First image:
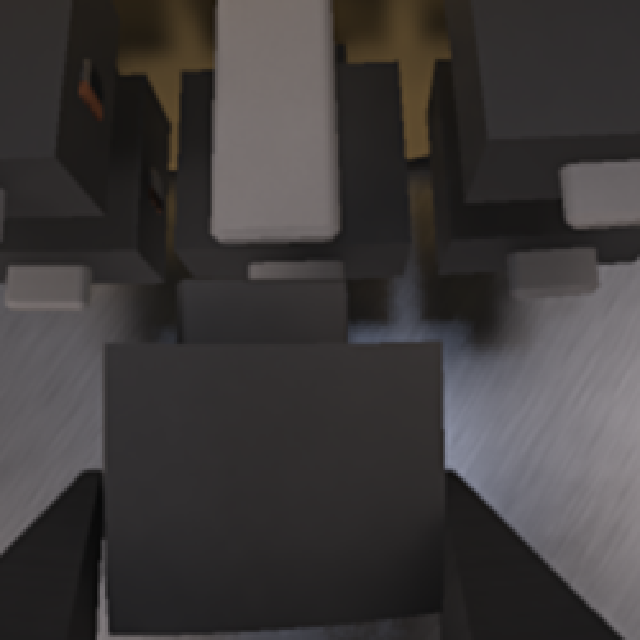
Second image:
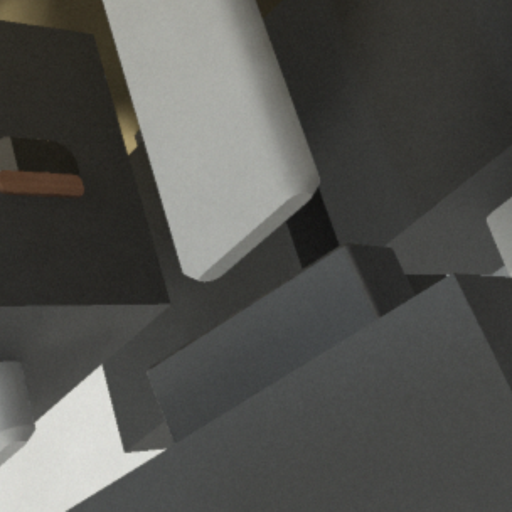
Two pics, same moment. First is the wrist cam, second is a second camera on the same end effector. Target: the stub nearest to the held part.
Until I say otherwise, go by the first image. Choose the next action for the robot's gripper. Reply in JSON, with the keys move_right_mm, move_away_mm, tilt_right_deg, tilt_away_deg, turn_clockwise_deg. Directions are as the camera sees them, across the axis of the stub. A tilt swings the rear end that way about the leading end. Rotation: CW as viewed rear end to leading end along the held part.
{"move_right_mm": 2.1, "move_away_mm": -1.6, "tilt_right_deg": 0, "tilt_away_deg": -8, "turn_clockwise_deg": -17}
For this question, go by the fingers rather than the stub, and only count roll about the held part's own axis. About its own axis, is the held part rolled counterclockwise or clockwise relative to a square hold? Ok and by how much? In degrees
clockwise, 12°
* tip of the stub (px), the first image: (275, 240)
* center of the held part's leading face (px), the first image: (260, 282)
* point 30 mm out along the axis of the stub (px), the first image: (277, 464)
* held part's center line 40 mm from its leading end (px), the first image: (263, 574)
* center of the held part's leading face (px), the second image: (269, 307)
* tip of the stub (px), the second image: (253, 238)
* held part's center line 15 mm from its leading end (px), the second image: (341, 472)
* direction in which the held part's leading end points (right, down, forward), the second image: [-0.43, -0.82, 0.38]
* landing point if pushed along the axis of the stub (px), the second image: (251, 252)
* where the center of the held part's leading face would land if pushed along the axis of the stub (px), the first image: (260, 243)
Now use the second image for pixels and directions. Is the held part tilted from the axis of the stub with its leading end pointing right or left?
left
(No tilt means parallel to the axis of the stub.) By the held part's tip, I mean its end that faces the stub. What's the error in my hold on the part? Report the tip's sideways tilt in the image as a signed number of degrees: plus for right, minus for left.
-5°
